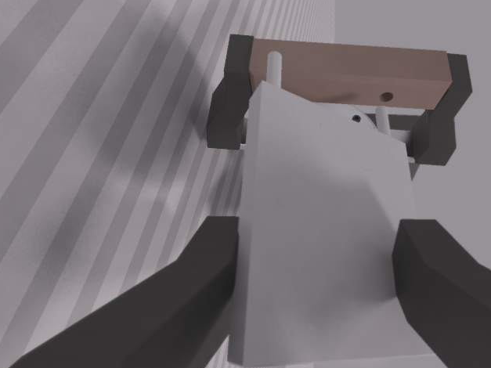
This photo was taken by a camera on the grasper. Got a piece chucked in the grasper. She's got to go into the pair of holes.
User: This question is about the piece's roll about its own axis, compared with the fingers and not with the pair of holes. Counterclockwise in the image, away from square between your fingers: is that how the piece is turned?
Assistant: No
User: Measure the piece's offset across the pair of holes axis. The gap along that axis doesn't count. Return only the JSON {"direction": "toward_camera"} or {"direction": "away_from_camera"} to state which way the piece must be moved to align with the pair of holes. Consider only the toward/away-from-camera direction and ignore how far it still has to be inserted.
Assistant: {"direction": "away_from_camera"}
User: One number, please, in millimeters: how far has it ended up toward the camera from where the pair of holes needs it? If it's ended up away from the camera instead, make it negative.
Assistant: +14.0 mm
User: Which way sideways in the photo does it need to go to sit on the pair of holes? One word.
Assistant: left
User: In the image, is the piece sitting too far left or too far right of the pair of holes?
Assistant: Right
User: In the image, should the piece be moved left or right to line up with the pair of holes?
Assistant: Left
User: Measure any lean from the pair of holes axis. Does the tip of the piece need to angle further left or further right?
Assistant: Further right
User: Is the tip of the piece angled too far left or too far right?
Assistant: Too far left
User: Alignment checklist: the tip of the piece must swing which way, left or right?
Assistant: right
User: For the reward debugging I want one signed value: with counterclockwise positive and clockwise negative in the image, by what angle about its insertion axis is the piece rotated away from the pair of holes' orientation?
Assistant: -29.8°
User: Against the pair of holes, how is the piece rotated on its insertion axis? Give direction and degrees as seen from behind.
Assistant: Clockwise 29.8°
